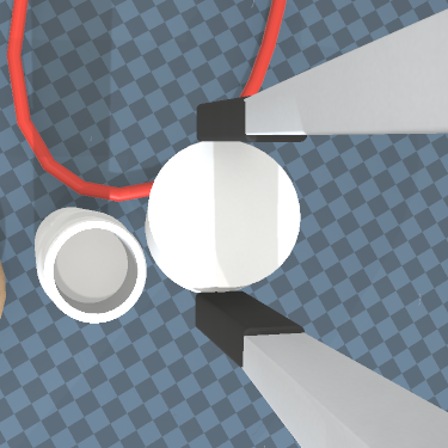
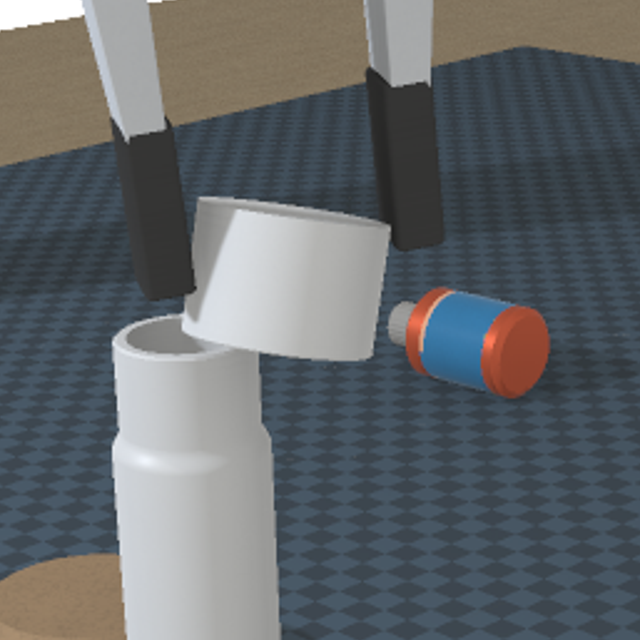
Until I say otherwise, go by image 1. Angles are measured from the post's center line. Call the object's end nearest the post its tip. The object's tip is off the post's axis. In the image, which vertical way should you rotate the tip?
Up
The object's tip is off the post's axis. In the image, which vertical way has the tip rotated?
Down
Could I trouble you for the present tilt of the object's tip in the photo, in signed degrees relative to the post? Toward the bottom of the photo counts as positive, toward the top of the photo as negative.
+12°
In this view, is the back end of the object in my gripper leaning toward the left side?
Yes
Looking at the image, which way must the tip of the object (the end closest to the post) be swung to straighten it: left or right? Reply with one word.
left
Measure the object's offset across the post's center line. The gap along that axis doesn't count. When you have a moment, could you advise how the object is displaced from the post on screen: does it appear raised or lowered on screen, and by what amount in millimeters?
Raised, 11.4 mm
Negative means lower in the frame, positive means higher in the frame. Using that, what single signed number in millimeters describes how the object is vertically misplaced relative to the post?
+11.4 mm
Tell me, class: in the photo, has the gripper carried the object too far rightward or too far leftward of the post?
It has carried it too far rightward.
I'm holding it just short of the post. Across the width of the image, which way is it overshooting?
To the right.
